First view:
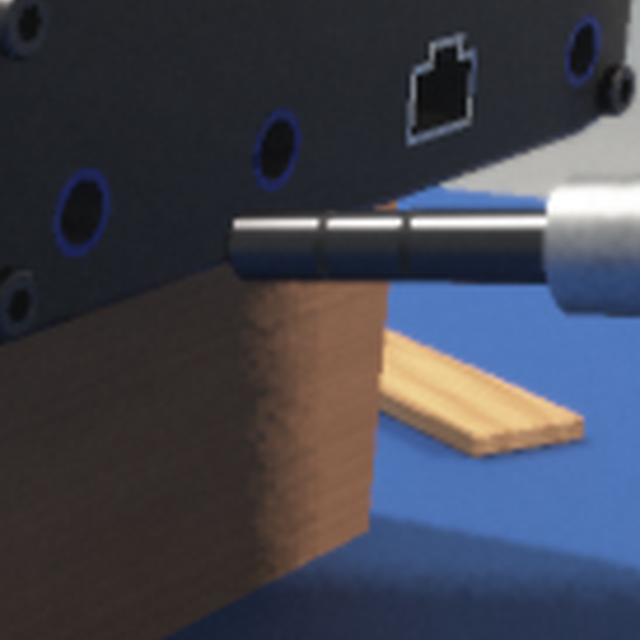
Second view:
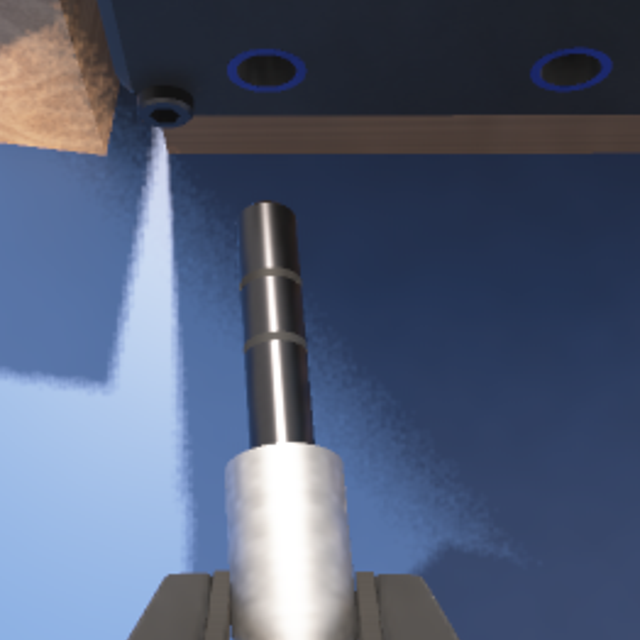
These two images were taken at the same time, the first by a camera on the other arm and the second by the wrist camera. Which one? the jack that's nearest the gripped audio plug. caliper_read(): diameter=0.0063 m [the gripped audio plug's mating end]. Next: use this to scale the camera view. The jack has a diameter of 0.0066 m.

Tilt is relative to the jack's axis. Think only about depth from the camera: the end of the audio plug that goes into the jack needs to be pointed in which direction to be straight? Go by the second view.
Toward the camera
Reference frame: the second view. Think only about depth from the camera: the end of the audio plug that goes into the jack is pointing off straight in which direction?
Away from the camera
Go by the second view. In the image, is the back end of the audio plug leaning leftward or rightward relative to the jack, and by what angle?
Rightward, 4°
